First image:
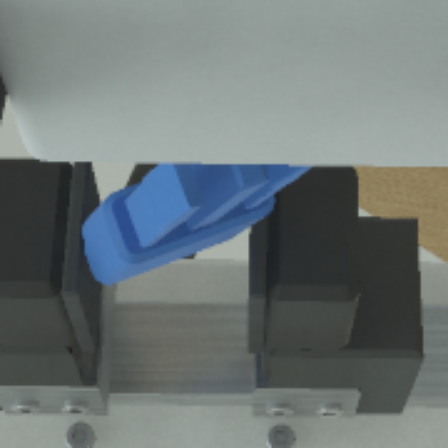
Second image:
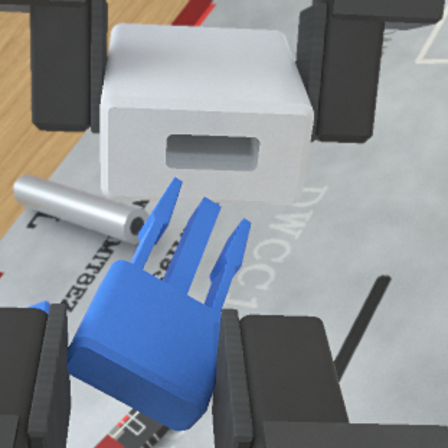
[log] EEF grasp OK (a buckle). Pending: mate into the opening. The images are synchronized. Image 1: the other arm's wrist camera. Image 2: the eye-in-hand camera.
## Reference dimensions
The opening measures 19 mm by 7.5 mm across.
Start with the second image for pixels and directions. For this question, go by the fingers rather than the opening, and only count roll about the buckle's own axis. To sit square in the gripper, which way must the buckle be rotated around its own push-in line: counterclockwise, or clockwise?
It must be rotated counterclockwise, by 23 degrees.

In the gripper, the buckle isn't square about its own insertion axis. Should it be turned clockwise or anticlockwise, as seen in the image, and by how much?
anticlockwise, 23°

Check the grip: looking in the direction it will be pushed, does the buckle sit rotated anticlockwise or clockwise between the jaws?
It sits rotated clockwise between the jaws.

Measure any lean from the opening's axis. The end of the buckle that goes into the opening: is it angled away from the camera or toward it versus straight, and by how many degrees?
Toward the camera, 7°

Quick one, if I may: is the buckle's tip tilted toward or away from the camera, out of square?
Toward

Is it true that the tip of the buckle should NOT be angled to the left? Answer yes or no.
no

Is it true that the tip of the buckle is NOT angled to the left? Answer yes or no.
yes

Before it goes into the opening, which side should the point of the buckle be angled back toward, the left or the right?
It should be angled back toward the left.

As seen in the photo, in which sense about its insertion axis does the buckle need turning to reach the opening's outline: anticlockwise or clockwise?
anticlockwise

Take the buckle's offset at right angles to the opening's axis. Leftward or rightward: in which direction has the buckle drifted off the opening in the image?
Leftward

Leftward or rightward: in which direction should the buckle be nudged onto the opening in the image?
Rightward

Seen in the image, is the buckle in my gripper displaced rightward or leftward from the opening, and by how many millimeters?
Leftward, 2.5 mm
